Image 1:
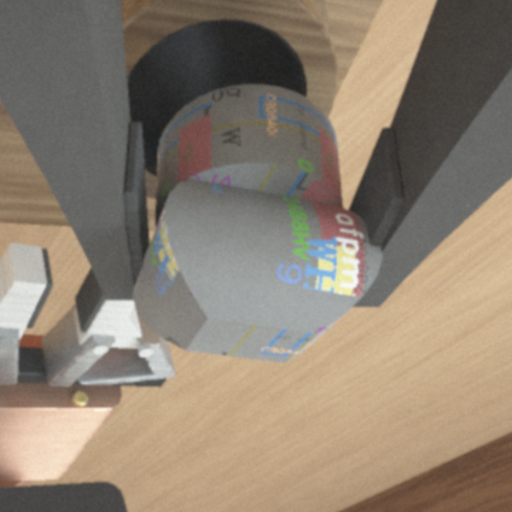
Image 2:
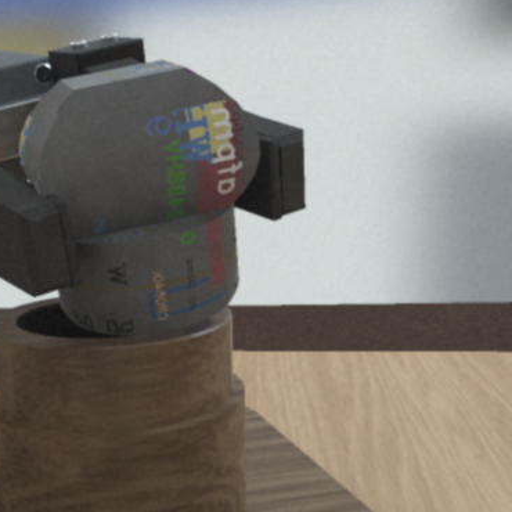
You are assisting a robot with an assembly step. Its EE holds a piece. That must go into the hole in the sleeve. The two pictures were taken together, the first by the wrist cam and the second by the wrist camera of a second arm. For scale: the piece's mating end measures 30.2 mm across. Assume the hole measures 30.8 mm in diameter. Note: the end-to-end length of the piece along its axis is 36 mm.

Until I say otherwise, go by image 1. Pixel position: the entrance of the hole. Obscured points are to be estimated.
[212, 112]
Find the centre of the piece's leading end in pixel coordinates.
[246, 148]
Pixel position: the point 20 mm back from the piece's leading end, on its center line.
[248, 248]
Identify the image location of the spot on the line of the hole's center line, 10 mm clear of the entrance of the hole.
[223, 152]
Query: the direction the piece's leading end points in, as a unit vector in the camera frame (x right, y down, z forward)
[0.03, -0.91, 0.40]
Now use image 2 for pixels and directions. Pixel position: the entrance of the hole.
[107, 314]
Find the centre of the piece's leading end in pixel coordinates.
[148, 295]
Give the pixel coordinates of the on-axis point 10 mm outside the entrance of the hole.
[104, 258]
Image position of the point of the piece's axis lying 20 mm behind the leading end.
[134, 181]
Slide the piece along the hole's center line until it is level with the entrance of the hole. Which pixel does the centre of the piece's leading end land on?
[149, 315]
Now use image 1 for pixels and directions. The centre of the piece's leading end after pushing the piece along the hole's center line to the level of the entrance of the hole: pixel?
[242, 135]
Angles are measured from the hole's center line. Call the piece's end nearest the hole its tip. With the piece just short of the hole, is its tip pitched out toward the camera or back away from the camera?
Out toward the camera
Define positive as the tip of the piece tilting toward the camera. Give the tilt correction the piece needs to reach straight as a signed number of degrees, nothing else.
-6
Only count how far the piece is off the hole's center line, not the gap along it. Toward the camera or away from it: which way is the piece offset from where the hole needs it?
Away
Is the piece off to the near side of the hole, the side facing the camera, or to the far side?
far
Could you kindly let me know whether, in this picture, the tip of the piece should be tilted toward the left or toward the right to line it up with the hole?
The tip should be tilted toward the left.
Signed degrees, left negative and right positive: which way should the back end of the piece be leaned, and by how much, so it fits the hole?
+12°
